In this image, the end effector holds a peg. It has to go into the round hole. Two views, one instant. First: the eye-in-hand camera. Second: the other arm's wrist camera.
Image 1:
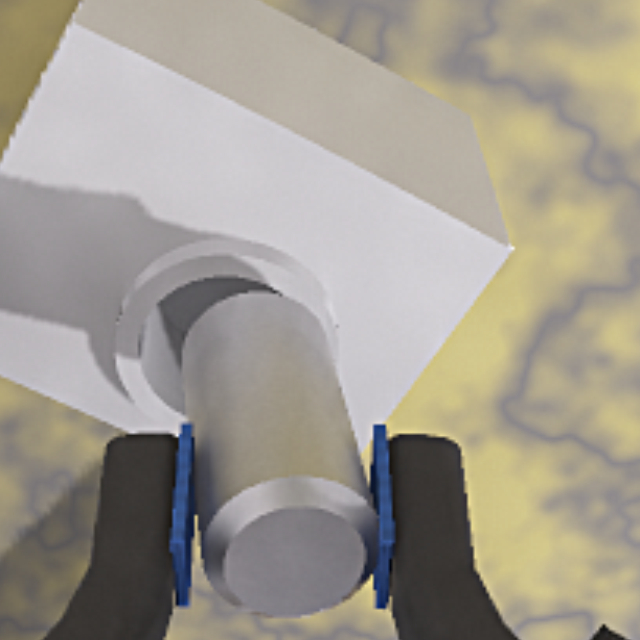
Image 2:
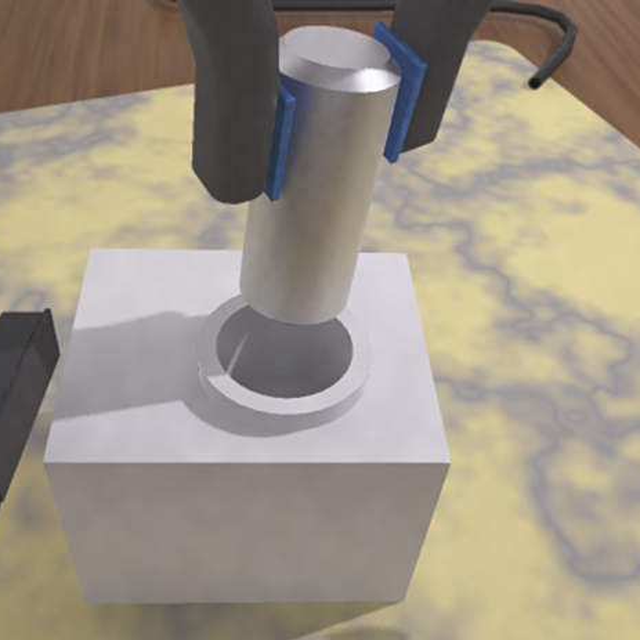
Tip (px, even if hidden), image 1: (253, 348)
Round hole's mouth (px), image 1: (226, 353)
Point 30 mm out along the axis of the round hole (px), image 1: (216, 501)
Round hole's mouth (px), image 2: (284, 345)
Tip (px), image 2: (292, 298)
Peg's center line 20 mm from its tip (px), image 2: (311, 190)
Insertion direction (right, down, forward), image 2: [-0.05, 0.70, 0.71]
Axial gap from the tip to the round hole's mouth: 5.4 mm
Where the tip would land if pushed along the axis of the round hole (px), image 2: (290, 322)
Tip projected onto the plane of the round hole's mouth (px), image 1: (254, 325)
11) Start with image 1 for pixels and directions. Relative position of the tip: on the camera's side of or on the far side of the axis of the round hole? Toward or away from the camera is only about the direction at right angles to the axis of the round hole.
Camera's side
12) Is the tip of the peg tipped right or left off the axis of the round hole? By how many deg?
6.6° left
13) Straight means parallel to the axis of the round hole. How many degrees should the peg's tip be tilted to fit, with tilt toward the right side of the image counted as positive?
6.6°
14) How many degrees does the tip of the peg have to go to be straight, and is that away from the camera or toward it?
1.9°, toward the camera
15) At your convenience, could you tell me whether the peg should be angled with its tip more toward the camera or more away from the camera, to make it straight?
Toward
